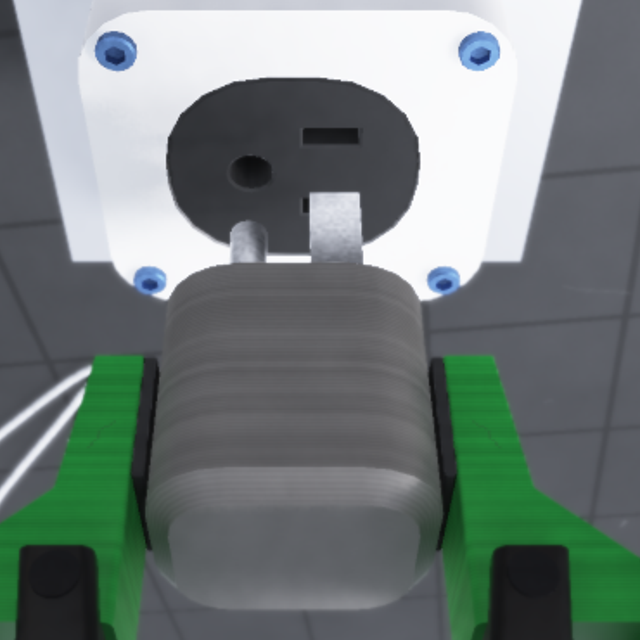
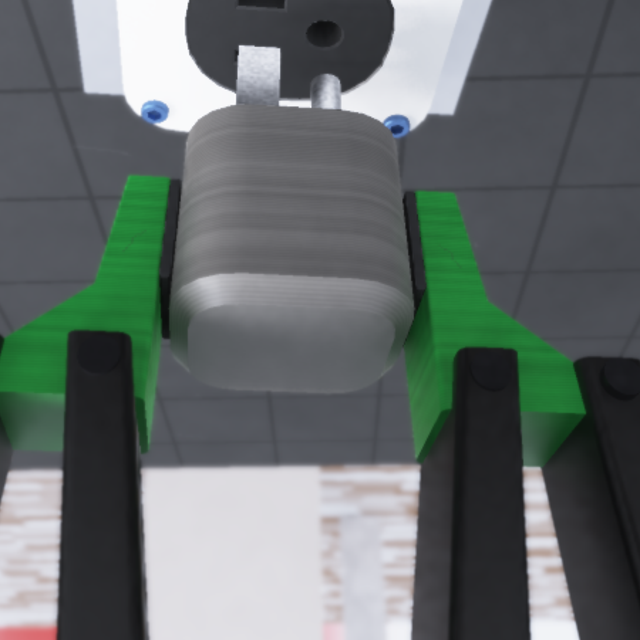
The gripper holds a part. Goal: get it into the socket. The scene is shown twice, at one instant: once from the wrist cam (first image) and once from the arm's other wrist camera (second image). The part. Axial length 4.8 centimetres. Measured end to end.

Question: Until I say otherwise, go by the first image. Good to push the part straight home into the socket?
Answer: Yes. It's lined up and straight, so push it straight in.
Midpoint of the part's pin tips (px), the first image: (293, 231)
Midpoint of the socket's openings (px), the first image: (293, 174)
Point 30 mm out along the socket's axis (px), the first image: (293, 340)
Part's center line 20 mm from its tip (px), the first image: (293, 348)
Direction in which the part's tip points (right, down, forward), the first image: [0.00, -0.74, 0.67]
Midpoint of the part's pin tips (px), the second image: (288, 80)
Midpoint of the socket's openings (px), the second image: (289, 33)
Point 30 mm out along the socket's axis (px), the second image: (289, 170)
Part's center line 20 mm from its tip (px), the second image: (288, 177)
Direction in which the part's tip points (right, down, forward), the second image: [0.00, -0.74, 0.67]
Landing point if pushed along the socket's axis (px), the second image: (288, 33)
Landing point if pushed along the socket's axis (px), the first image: (293, 174)
